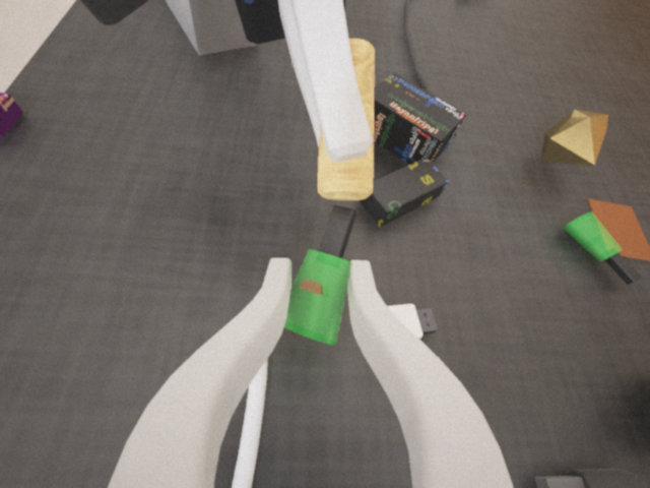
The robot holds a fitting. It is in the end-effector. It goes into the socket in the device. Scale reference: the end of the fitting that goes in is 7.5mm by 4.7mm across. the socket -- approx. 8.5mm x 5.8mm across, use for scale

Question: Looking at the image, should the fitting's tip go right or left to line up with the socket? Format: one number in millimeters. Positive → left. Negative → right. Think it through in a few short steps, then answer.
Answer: Tip at (345, 208), socket at (346, 195)
Gap along the axis ≈ 2.7 mm
Pushed straight in, it lands at (345, 200)
Its miss has a component of 0.4 px left
Scale that way ≈ 3.12 px/mm
Offset = 0.4 / 3.12 = 0.1 mm
So: -0.1

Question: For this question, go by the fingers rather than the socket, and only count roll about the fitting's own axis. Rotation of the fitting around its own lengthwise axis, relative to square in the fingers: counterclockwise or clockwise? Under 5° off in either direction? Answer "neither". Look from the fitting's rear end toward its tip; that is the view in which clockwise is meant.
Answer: counterclockwise

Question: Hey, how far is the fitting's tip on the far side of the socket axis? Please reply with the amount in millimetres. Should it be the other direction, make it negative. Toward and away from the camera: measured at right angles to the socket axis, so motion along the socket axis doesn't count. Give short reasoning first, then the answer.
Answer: Tip at (345, 208), socket at (346, 195)
Gap along the axis ≈ 2.7 mm
Pushed straight in, it lands at (345, 200)
Its miss has a component of 4.9 px away from the camera
Scale that way ≈ 0.78 px/mm
Offset = 4.9 / 0.78 = 6.3 mm
So: 6.3

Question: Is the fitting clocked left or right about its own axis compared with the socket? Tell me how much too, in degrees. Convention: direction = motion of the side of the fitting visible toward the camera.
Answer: left, 24°

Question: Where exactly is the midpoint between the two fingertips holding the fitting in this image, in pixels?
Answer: (319, 272)

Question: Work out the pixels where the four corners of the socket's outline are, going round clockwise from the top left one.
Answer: (333, 193), (361, 193), (358, 198), (332, 197)

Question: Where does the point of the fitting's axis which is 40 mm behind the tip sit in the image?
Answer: (307, 326)

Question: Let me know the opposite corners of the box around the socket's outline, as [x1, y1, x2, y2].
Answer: [332, 193, 361, 198]

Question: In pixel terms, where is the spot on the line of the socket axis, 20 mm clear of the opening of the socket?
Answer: (345, 260)

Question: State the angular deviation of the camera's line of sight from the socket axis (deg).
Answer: 75°

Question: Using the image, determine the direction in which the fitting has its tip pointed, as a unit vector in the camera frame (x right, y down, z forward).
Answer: [0.31, -0.95, 0.09]

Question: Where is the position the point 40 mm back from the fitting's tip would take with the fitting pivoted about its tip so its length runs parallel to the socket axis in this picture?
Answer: (343, 333)
